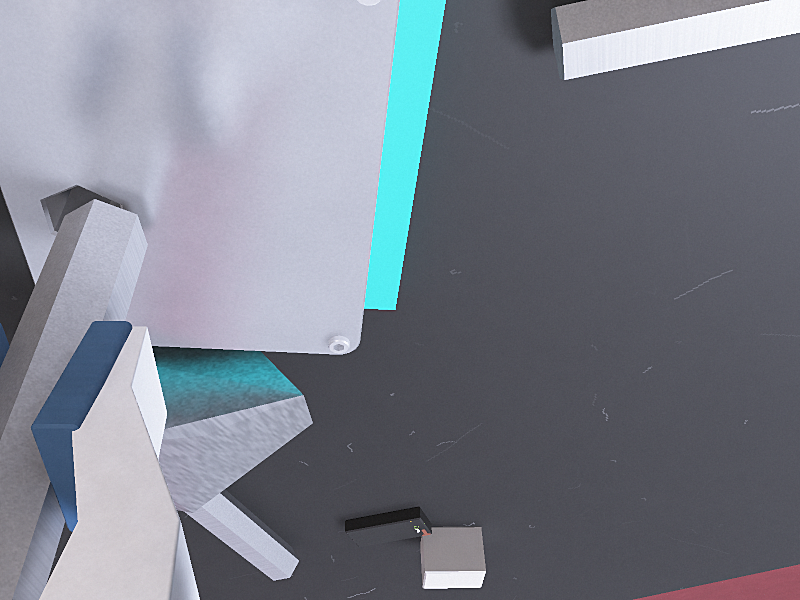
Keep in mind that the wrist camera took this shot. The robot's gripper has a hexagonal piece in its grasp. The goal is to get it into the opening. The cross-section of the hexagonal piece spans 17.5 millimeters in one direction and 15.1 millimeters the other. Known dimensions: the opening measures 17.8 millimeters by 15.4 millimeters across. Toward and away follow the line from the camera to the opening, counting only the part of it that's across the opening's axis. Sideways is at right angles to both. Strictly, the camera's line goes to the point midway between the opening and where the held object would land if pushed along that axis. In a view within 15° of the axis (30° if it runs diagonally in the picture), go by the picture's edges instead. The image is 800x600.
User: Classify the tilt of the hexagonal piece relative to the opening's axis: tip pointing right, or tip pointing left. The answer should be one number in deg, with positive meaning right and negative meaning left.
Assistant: 1

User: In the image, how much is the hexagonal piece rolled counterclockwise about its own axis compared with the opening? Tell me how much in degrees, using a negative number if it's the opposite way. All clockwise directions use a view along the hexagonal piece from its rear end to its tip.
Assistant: 7

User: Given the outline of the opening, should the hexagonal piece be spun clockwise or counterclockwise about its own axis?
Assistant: Clockwise

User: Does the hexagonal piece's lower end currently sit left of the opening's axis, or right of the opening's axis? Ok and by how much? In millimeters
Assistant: Right, 4.7 mm

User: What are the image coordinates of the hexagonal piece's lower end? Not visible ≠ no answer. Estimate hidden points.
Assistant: [107, 230]

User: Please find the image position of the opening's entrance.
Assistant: [85, 219]

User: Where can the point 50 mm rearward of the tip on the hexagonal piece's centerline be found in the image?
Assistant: [35, 430]

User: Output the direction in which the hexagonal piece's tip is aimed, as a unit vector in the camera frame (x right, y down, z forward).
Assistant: [-0.02, -0.74, 0.67]

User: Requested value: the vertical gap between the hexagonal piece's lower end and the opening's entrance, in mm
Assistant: 3.1 mm

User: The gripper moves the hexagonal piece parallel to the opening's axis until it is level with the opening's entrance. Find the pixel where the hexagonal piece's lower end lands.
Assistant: [110, 221]

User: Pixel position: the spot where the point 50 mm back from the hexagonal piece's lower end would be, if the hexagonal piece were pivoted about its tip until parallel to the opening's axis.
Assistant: [38, 430]
